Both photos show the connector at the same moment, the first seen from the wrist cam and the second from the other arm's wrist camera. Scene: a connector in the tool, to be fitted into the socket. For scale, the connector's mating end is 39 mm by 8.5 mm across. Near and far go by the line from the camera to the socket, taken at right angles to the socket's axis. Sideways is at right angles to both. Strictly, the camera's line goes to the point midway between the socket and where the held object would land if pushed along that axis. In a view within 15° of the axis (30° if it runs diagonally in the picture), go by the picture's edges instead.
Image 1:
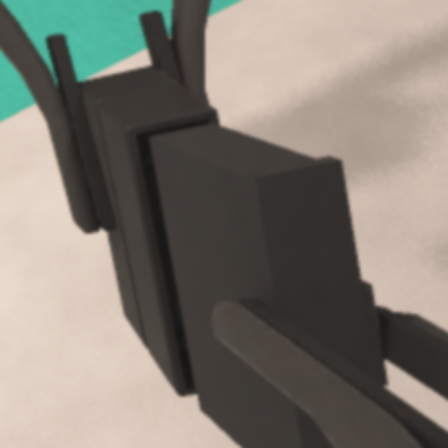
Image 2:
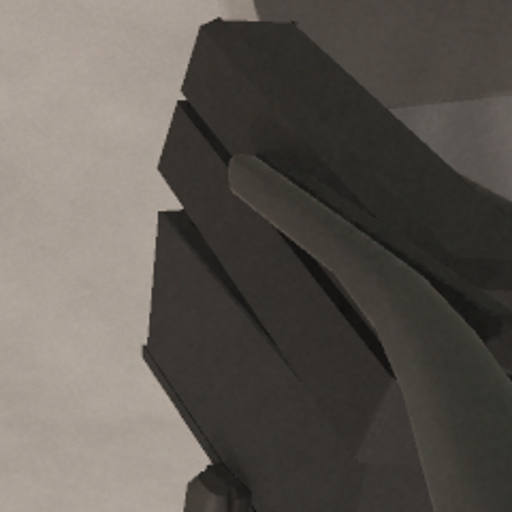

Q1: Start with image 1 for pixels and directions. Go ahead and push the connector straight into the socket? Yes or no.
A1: No. Swing the connector's tail end 9° left and 2° away from the camera, pivoting on its leading end. Twist it 3° counterclockwise, as seen from its tail end. Then push it straight in.

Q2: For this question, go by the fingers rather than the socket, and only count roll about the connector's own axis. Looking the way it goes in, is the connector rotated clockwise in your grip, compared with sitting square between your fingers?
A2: No

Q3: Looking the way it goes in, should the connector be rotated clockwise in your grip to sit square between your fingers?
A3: Yes

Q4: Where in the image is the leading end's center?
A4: (205, 268)

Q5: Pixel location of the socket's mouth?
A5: (197, 259)

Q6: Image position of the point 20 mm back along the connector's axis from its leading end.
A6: (299, 328)

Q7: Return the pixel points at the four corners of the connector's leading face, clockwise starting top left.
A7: (148, 136), (213, 122), (262, 397), (198, 408)

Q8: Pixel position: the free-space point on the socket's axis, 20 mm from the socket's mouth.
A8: (268, 336)

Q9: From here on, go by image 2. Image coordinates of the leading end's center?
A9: (283, 311)

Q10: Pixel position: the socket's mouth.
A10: (290, 293)

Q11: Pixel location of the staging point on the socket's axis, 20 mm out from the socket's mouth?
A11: (241, 416)

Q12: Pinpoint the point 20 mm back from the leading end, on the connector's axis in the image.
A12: (265, 447)

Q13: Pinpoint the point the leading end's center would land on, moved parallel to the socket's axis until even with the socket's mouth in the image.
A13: (290, 293)

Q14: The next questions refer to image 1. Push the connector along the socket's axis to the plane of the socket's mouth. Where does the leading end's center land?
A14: (197, 259)
